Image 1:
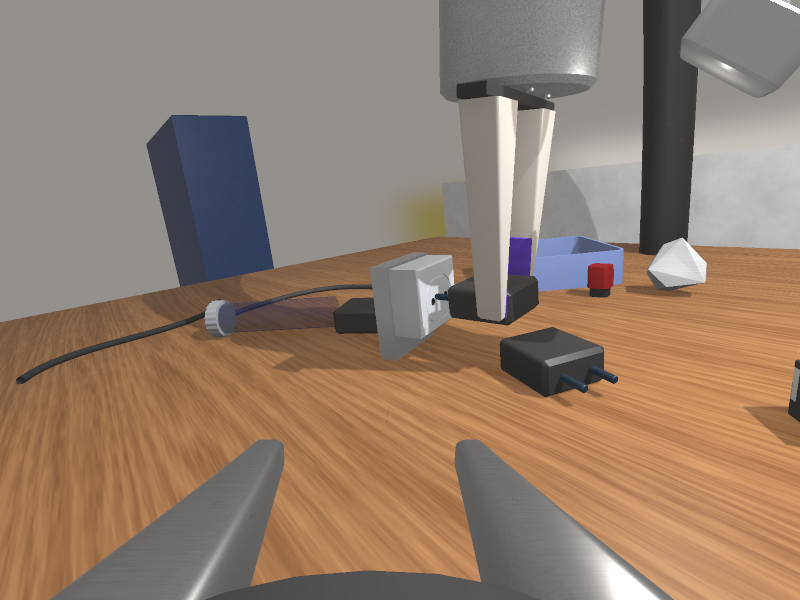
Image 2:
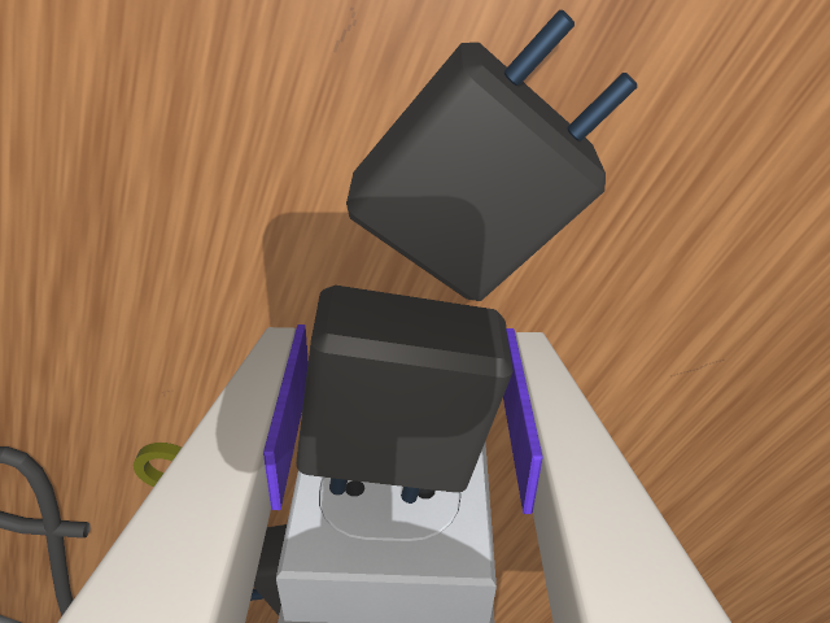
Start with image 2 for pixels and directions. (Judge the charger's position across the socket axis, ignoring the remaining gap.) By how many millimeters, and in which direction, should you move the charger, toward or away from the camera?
2.5 mm away from the camera
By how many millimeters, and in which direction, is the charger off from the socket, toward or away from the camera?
2.5 mm toward the camera
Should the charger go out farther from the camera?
Yes
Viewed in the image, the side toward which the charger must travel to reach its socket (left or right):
Right
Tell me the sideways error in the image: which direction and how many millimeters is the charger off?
Left, 4.5 mm
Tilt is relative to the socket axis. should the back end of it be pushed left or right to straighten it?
left
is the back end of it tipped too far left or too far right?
right
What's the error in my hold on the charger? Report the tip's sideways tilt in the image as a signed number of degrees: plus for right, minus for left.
-10°
